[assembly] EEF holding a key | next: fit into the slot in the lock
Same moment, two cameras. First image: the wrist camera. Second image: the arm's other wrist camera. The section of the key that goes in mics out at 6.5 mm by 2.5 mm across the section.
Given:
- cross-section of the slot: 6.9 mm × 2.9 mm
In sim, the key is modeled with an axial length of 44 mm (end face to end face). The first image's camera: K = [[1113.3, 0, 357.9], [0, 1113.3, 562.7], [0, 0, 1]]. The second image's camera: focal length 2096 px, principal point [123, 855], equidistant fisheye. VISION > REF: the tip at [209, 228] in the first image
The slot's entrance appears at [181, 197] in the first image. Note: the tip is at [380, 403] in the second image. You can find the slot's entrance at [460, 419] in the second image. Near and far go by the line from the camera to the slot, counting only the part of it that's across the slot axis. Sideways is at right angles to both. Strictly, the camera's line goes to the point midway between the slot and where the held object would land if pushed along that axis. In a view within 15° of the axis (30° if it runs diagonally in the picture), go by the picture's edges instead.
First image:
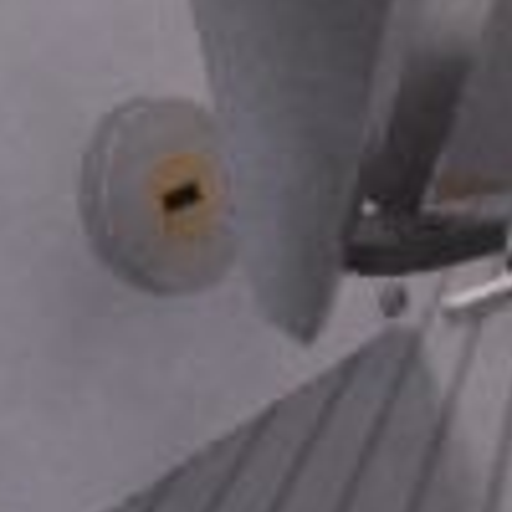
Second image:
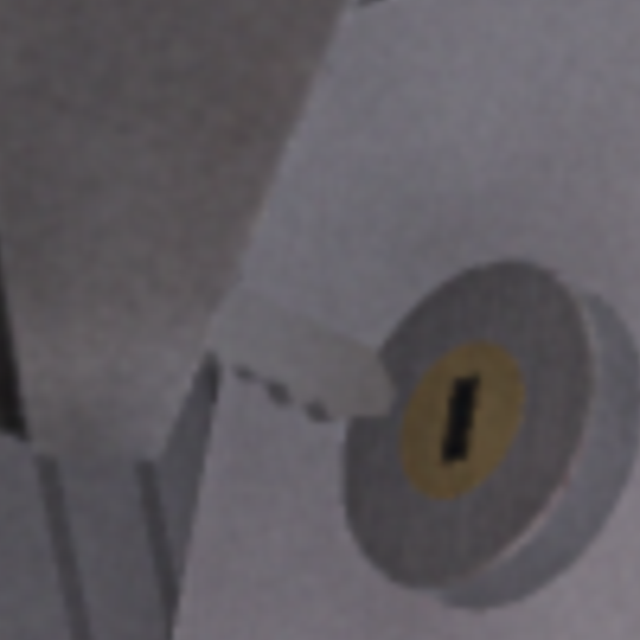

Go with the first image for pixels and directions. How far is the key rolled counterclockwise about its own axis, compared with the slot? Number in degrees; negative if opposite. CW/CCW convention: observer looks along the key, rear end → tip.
-11.3
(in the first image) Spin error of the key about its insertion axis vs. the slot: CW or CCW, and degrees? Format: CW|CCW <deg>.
CW 11.3
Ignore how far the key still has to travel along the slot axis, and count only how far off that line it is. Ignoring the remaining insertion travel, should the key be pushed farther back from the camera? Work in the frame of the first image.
No.
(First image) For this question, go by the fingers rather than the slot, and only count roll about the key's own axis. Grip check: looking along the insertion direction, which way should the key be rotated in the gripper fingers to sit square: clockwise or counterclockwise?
Counterclockwise
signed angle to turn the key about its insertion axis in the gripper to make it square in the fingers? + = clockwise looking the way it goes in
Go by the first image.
-30.5°
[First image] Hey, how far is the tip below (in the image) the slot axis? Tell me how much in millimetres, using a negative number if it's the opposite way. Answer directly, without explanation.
4
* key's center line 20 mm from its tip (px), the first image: [316, 235]
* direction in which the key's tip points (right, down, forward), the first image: [-0.76, -0.23, 0.61]
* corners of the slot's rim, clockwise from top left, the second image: [452, 379], [480, 373], [467, 460], [439, 465]
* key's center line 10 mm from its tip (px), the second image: [277, 356]
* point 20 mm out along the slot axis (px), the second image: [258, 320]
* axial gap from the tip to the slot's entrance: 4 mm
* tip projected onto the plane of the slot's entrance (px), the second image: [420, 423]
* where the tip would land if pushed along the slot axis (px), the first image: [188, 228]
